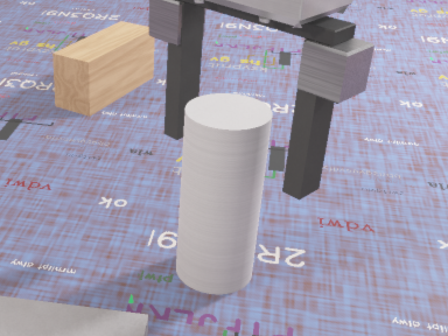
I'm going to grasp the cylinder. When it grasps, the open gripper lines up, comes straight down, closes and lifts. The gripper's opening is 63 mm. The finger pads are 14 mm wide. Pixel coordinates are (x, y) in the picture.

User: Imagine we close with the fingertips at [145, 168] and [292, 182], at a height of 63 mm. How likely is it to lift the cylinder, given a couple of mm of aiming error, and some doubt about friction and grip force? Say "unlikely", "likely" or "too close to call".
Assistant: too close to call
